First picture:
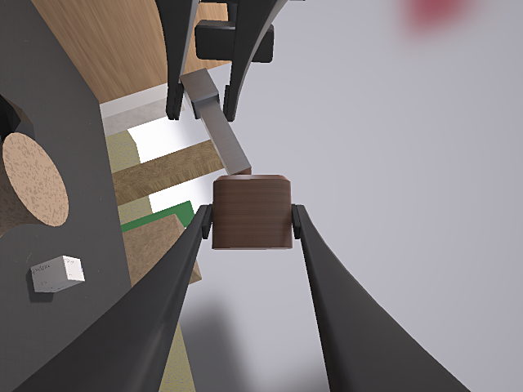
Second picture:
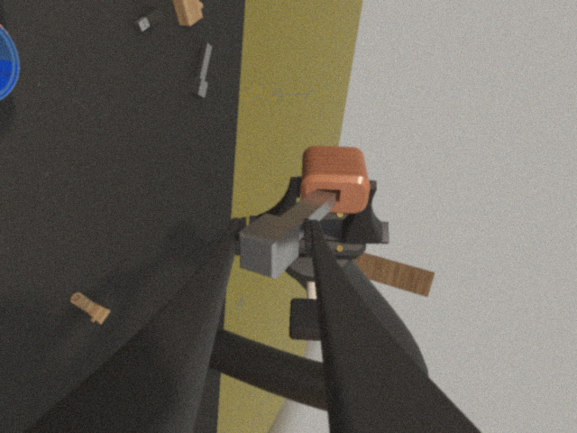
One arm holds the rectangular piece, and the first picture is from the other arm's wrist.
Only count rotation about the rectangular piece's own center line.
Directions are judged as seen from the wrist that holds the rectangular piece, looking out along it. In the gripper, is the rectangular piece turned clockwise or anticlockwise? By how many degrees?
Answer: clockwise, 0.3°
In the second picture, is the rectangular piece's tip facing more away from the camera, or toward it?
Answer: away
